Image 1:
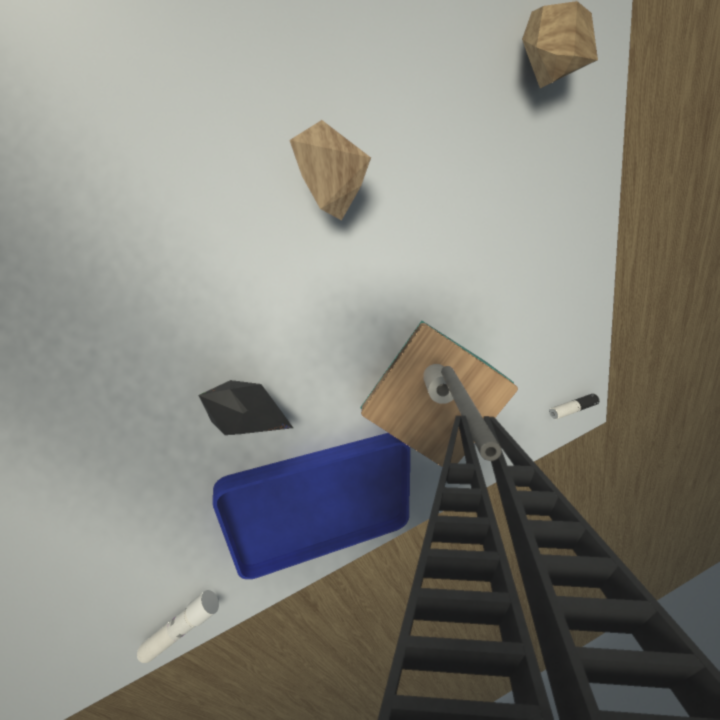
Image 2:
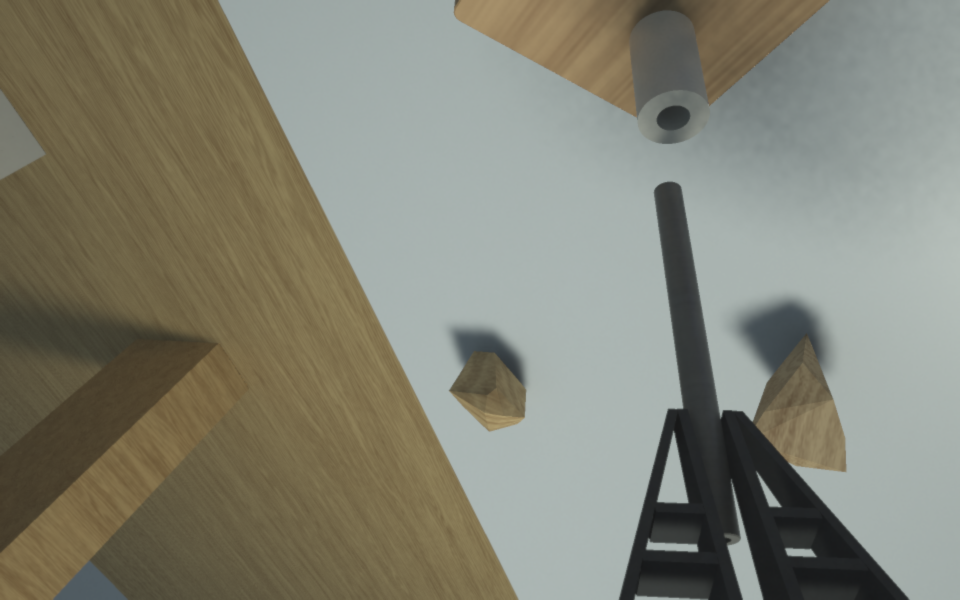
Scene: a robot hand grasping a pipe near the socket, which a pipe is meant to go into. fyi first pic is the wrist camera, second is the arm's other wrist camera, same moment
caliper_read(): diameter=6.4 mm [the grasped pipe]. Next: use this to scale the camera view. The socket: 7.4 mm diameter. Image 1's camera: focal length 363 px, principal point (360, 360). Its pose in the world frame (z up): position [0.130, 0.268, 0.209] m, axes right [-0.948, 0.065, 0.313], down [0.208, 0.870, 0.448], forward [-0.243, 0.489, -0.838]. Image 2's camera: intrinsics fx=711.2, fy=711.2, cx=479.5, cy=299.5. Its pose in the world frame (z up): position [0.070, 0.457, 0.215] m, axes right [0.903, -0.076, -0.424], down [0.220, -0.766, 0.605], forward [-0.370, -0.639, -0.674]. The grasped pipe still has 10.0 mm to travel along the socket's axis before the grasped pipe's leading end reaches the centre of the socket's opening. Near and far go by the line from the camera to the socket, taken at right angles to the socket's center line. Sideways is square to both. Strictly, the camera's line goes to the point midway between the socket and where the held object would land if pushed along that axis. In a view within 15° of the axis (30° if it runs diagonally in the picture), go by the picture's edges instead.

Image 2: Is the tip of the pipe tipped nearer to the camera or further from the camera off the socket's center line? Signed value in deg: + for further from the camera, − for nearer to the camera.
2

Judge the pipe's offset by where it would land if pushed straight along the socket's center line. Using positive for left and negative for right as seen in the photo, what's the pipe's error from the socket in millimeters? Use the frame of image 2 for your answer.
+3.5 mm

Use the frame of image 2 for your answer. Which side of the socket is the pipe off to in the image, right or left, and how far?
Left, 3.5 mm

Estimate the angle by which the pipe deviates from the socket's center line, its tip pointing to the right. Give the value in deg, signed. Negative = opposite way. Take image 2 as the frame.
-1

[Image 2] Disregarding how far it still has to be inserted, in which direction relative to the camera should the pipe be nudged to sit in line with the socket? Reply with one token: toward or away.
toward
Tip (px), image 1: (447, 371)
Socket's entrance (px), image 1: (443, 390)
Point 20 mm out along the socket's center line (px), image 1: (449, 402)
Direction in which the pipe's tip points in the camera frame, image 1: [0.07, -0.27, 0.96]
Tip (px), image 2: (667, 191)
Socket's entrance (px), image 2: (673, 118)
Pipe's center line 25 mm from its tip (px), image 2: (680, 276)
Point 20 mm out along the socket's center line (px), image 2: (683, 184)
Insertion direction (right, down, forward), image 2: [0.05, -0.83, 0.55]
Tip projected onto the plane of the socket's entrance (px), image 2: (663, 160)
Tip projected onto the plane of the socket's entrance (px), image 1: (444, 366)

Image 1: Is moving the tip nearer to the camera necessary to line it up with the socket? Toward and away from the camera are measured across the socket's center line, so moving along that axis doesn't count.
No

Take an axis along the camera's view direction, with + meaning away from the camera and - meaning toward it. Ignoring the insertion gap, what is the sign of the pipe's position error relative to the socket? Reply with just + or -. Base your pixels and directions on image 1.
-
